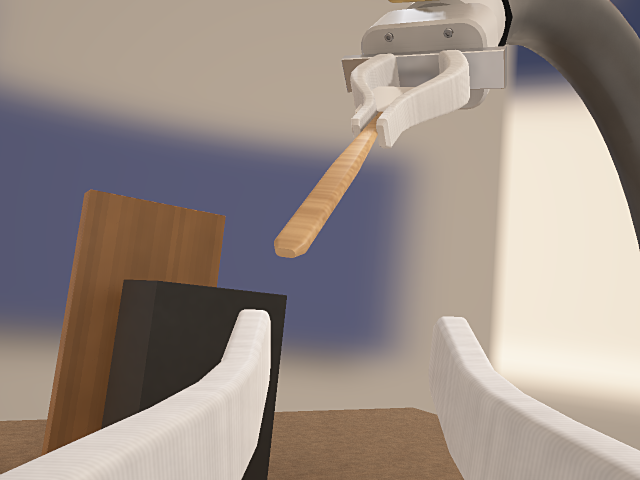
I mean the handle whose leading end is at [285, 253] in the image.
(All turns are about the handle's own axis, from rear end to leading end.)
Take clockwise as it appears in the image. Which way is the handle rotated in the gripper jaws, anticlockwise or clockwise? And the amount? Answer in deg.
clockwise, 4°

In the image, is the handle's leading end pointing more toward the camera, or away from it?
toward
